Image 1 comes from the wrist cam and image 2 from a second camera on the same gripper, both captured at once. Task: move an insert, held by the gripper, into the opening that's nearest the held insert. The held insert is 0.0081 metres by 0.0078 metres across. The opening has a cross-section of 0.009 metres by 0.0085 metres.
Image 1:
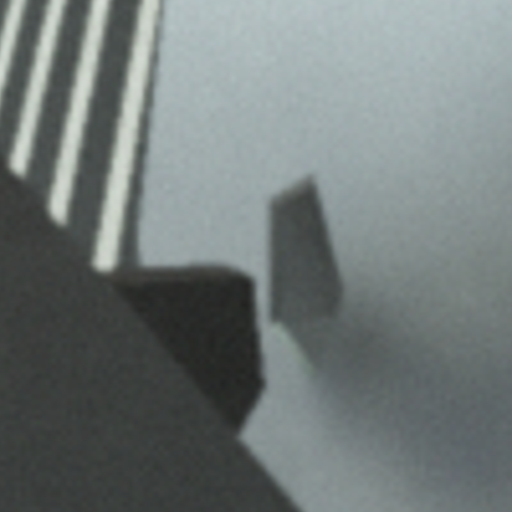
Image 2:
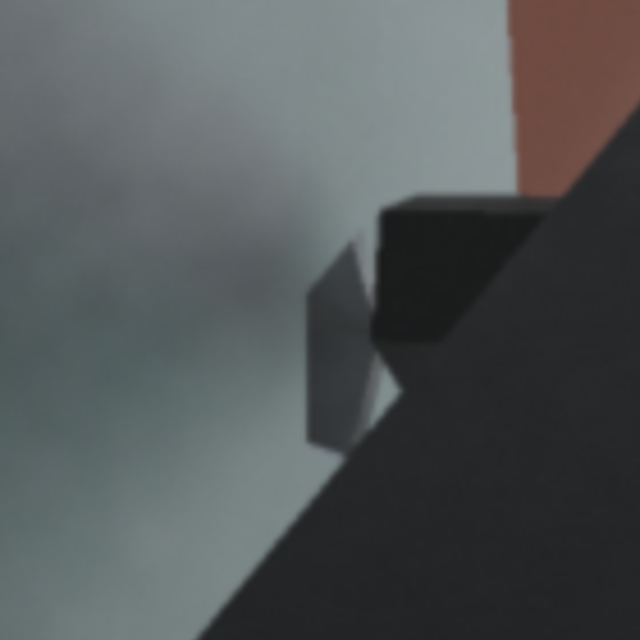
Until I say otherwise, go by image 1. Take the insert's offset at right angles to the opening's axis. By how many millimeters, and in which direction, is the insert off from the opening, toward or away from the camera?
1.3 mm away from the camera
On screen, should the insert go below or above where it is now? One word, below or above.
above
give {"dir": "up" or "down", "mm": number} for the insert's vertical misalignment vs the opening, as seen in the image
{"dir": "down", "mm": 2.9}
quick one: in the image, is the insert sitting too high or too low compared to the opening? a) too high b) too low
b
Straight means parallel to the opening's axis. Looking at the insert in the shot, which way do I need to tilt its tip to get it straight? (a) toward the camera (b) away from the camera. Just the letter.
b
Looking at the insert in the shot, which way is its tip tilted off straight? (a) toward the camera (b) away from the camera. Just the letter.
a
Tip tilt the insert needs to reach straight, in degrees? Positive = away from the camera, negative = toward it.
+4°
